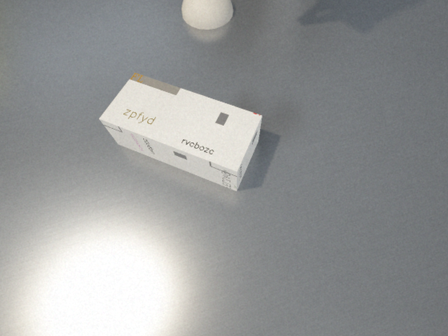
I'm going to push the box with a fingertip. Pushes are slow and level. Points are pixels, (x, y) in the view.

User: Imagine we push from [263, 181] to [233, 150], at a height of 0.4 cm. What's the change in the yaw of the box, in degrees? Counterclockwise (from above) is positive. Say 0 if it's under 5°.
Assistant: 12
